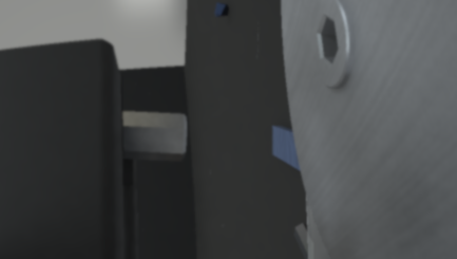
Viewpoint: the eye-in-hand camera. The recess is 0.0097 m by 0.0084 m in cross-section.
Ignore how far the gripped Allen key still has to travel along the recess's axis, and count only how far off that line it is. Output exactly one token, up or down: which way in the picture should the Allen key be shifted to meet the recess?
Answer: up
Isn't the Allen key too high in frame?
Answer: No
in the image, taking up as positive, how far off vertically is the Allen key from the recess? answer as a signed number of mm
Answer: -17.5 mm
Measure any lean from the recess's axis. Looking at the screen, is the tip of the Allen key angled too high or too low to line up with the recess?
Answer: Too low
